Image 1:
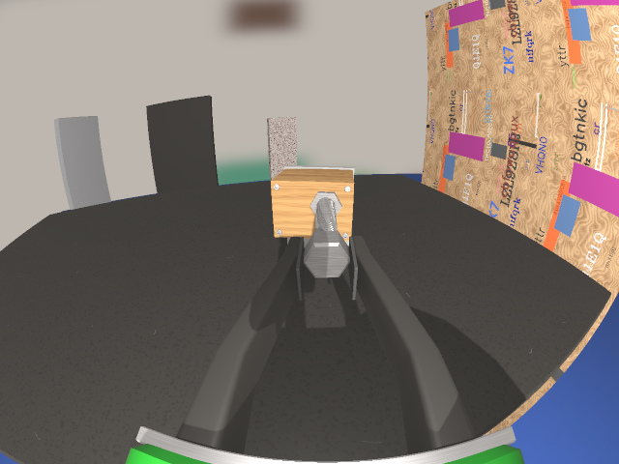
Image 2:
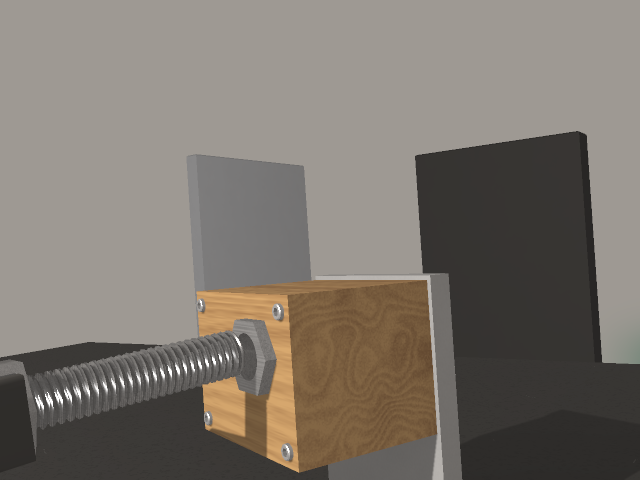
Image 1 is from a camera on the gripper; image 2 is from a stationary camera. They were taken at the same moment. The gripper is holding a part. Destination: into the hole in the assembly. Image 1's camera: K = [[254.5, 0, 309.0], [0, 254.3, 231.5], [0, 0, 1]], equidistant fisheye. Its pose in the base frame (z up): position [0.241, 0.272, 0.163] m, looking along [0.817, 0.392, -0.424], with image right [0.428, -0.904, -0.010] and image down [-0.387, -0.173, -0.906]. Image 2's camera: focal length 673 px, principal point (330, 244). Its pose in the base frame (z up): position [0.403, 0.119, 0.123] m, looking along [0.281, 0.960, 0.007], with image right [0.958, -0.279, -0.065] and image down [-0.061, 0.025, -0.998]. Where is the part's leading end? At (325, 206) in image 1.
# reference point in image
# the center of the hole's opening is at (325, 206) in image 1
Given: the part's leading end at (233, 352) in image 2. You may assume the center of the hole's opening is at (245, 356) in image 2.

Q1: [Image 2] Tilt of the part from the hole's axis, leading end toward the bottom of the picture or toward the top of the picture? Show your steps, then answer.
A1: Leading end at (233, 352)
50 mm back along its center line: (86, 389)
If it were straight, that would be at (80, 376)
The difference has a component of 13.9 px toward the bottom of the picture
At about 3.43 px/mm, that's 13.9 / 3.43 = 4.1 mm
Its back end leans asin(4.1 / 50) = 5° that way, so its leading end points toward the top of the picture
=> Up
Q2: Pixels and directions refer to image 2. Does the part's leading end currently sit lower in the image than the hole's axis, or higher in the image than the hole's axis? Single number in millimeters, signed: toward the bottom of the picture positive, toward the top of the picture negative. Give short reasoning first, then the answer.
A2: Leading end at (233, 352), hole at (245, 356)
Gap along the axis ≈ 4.6 mm
Pushed straight in, it lands at (245, 350)
Its miss has a component of 5.9 px toward the top of the picture
Scale that way ≈ 2.95 px/mm
Offset = 5.9 / 2.95 = 2.0 mm
=> -2.0
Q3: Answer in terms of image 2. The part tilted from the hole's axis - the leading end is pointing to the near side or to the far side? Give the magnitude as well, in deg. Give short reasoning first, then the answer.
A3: If it were straight, the part would be seen about 65° from end-on
It's seen about 61° from end-on
Its back end leans 65 - 61 = 4° to the near side, so its leading end points to the far side
=> Far side, 4 degrees
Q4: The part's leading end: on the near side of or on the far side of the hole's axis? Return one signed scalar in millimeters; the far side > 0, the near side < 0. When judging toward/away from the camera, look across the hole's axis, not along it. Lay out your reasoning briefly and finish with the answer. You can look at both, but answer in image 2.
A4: Image 2: leading end at (233, 352), hole at (245, 356)
Image 1: leading end at (325, 206), hole at (325, 206)
Let g be the gap along the axis, d the offset away from image 2's camera, and s the offset downward in image 2
s ≈ -2.0 mm
In image 2 it looks 3.9 mm out along the axis: 0.9 g + 0.43 d = 3.9
In image 1 it looks -0.2 mm across the axis (right is positive): -0.93 d + 0.36 s = -0.2
Solving: g = 4.6 mm, d = -0.6 mm
=> -0.6
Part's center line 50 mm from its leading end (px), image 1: (326, 234)
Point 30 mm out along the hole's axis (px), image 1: (322, 219)
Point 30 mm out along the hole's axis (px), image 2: (161, 370)
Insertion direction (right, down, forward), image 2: [0.83, -0.05, 0.55]
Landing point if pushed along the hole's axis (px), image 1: (326, 204)
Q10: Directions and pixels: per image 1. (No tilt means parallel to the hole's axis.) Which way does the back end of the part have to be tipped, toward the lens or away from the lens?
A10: Toward the lens
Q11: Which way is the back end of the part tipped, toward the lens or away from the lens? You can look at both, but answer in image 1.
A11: Away from the lens
